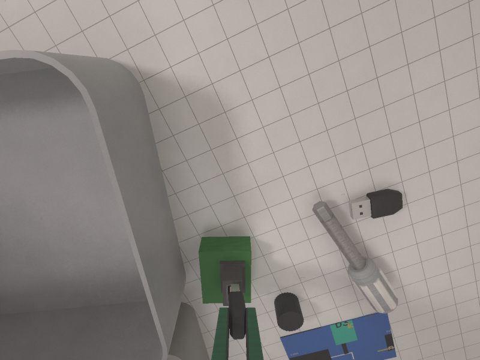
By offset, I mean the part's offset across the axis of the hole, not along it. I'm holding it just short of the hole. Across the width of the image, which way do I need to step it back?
To the left.
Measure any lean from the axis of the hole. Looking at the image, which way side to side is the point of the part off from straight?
Left
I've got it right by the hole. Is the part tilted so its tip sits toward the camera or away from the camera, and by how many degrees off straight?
Tip away from the camera, 16°
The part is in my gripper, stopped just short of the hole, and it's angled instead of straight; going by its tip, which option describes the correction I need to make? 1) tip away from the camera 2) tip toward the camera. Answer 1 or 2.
2
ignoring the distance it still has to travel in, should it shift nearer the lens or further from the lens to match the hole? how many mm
further from the lens, 5 mm
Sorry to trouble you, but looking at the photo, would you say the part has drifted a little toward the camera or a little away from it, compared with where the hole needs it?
toward
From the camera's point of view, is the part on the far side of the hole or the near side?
The near side
